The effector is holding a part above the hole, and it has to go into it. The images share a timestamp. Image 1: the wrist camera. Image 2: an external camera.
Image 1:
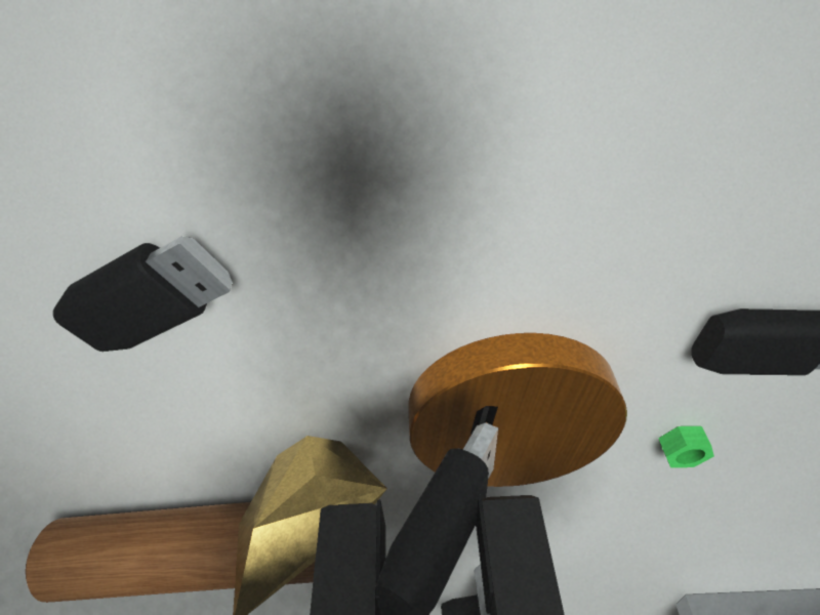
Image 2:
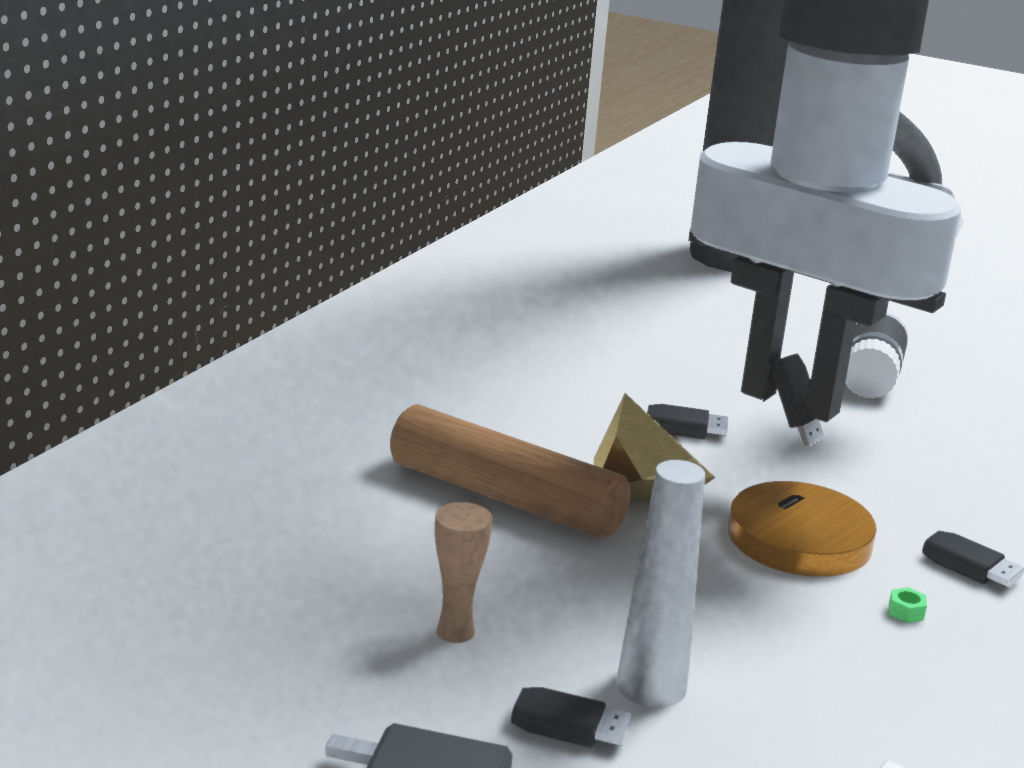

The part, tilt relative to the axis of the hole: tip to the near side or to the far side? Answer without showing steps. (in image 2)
near side
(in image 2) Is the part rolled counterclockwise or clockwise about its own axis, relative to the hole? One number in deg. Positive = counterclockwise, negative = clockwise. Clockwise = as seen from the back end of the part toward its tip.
7
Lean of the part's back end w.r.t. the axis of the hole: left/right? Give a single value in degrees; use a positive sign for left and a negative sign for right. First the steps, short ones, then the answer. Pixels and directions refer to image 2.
Tip at (812, 442)
30 mm back along its center line: (790, 373)
If it were straight, that would be at (824, 376)
The difference has a component of 34.1 px left
At about 2.5 px/mm, that's 34.1 / 2.5 = 13.6 mm
Its back end leans asin(13.6 / 30) = 27° that way, so its tip points right
Final answer: 27
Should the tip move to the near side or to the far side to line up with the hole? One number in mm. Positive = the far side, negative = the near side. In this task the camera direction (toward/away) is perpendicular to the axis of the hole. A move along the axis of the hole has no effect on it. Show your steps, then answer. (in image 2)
Image 2: tip at (812, 442), hole at (790, 501)
Image 1: tip at (486, 444), hole at (483, 422)
Let g be the gap along the axis, d the offset away from image 2's camera, and s the offset to the right in image 2
s ≈ 4.8 mm
In image 2 it looks 25.3 mm out along the axis: 0.88 g + 0.47 d = 25.3
In image 1 it looks 4.4 mm out along the axis: 0.84 g - 0.53 d - 0.13 s = 4.4
Solving: g = 18.3 mm, d = 19.5 mm
Final answer: -19.5
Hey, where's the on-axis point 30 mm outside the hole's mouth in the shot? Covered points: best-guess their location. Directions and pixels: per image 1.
(501, 539)
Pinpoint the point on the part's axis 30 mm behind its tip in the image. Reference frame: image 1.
(415, 574)
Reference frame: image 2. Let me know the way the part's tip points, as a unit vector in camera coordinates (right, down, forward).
[0.31, 0.95, 0.05]
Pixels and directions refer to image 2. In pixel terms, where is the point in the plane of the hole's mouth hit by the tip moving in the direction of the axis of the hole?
(805, 481)
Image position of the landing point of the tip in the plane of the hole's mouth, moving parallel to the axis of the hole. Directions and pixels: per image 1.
(475, 375)
